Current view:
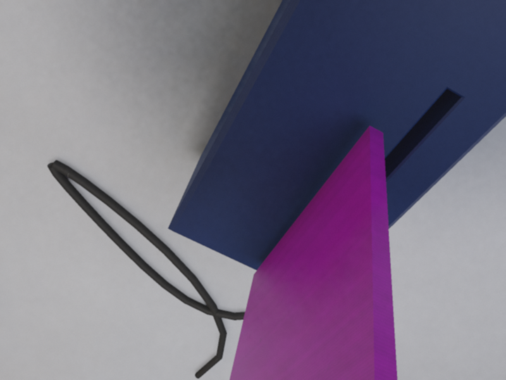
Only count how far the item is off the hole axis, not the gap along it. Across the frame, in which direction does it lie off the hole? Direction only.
left
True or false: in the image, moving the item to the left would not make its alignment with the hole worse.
False
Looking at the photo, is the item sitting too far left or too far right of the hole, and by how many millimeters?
Too far left, 15.7 mm
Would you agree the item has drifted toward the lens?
No
